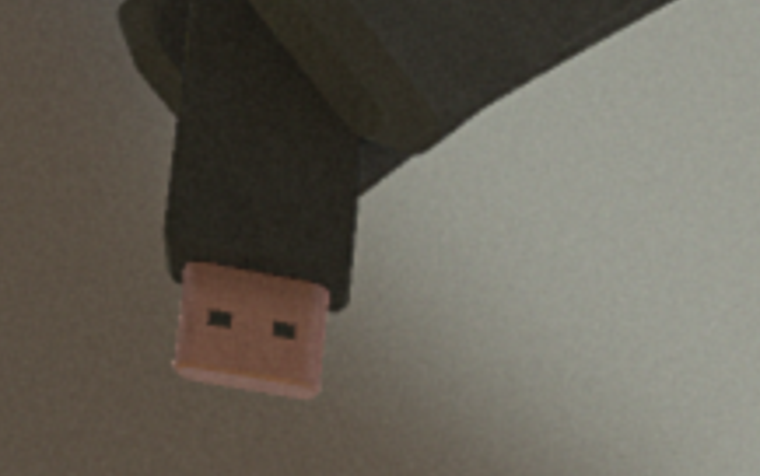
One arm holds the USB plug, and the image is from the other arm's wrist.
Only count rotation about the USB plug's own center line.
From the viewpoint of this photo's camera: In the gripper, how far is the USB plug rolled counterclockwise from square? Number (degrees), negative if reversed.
26

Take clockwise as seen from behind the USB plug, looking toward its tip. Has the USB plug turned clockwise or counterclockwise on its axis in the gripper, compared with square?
clockwise

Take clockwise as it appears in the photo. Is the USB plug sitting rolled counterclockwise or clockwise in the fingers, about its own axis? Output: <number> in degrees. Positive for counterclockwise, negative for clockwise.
26

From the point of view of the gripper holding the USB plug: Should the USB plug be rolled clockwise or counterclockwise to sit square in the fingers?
counterclockwise
